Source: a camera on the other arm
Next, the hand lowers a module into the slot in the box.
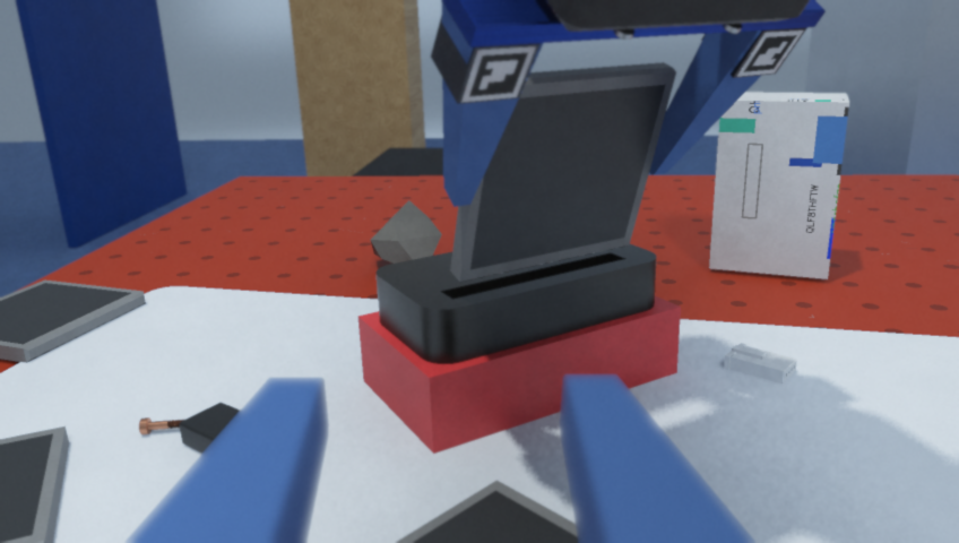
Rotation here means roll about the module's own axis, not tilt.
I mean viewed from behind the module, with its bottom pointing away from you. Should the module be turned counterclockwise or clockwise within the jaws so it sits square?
clockwise
